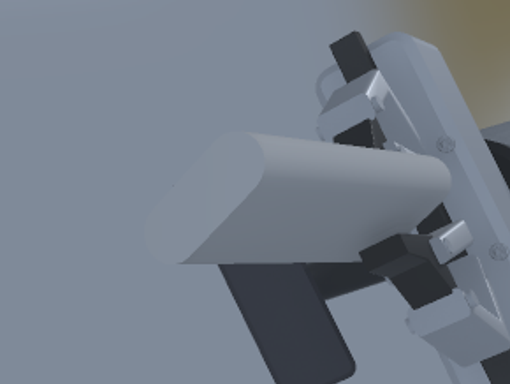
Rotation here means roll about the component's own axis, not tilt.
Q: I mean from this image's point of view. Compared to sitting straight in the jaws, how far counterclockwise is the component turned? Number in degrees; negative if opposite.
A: 17
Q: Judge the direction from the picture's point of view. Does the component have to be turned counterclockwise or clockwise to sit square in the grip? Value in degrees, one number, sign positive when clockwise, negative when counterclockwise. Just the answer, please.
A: 17
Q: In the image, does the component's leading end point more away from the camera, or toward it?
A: Toward
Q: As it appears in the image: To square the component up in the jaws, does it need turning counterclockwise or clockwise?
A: Clockwise
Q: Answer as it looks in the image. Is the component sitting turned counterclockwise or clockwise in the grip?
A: Counterclockwise
